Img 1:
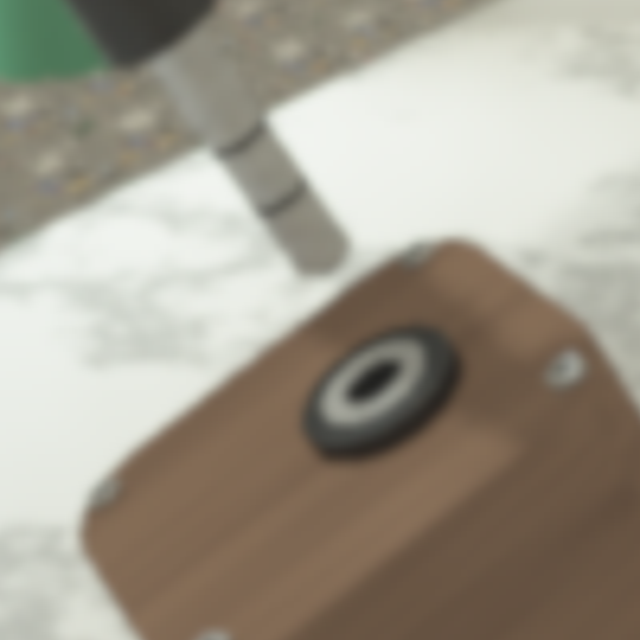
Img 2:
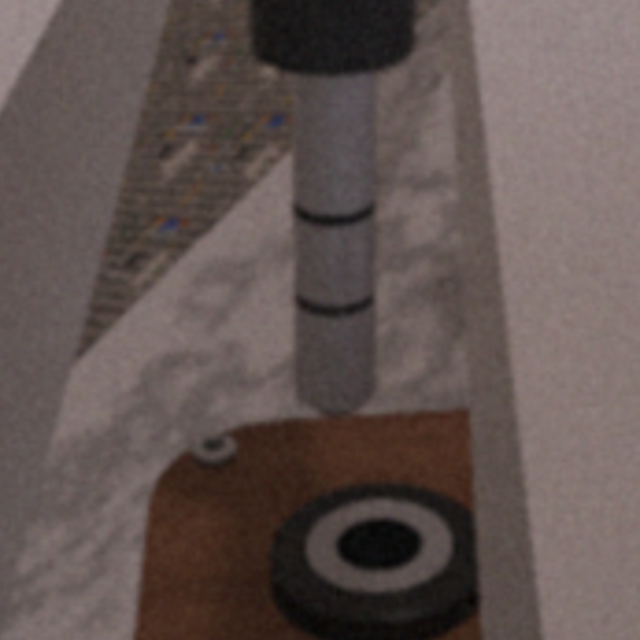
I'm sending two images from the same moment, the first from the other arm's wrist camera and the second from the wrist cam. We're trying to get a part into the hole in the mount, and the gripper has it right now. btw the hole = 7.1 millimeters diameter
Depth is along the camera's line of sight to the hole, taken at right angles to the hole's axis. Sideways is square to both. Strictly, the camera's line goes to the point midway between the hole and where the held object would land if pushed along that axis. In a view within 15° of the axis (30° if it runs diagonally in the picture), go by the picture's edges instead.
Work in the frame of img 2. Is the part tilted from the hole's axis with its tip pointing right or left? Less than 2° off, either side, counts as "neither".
neither
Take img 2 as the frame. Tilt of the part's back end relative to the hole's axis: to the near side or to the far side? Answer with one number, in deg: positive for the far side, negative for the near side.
0.0
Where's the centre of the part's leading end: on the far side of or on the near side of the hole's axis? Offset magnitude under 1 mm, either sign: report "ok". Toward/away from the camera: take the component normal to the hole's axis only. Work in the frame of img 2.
ok
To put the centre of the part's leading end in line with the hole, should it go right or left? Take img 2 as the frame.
right
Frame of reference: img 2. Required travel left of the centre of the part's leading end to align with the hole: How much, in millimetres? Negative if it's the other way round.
-3.1
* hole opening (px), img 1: (373, 382)
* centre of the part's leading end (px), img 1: (329, 263)
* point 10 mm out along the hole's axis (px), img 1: (322, 308)
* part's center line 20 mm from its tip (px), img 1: (220, 108)
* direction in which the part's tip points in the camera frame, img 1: [0.41, 0.76, 0.51]
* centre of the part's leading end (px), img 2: (335, 400)
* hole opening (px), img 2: (379, 544)
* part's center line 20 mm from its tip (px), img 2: (333, 166)
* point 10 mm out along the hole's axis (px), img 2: (375, 433)
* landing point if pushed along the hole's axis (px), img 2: (341, 548)
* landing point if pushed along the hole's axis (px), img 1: (396, 362)
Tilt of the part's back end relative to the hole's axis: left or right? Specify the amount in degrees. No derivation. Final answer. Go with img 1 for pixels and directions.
1.5° left
